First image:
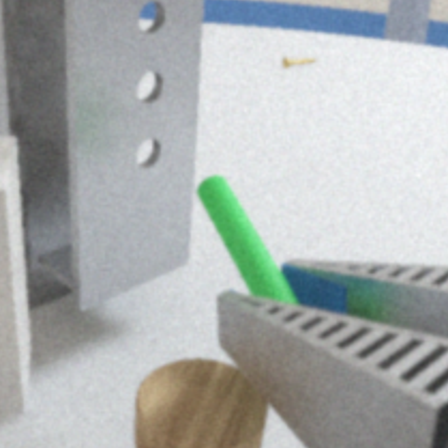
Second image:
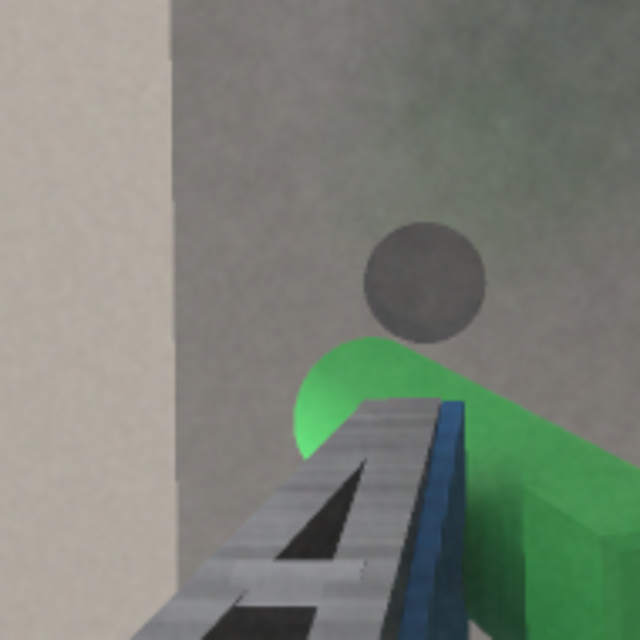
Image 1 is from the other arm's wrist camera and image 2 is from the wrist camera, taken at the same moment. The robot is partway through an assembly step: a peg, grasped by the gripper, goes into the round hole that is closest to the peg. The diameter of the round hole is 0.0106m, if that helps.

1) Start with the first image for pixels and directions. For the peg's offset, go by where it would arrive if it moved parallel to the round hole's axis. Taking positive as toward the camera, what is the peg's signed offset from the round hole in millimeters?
-1 mm
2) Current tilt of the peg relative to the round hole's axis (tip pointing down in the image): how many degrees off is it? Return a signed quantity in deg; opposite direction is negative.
-22
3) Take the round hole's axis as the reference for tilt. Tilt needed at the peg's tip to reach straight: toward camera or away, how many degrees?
Toward, 10°
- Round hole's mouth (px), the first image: (149, 153)
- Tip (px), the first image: (210, 185)
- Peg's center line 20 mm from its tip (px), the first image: (234, 228)
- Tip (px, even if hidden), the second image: (362, 410)
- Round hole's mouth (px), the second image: (424, 282)
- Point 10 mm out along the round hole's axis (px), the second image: (410, 324)
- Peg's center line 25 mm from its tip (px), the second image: (450, 473)
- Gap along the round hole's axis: 28 mm
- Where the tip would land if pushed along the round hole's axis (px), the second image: (411, 279)
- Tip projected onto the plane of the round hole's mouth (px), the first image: (151, 153)
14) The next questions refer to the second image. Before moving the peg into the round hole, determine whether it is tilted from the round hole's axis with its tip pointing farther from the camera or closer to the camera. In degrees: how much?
19 deg farther
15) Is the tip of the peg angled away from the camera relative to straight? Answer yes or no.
yes
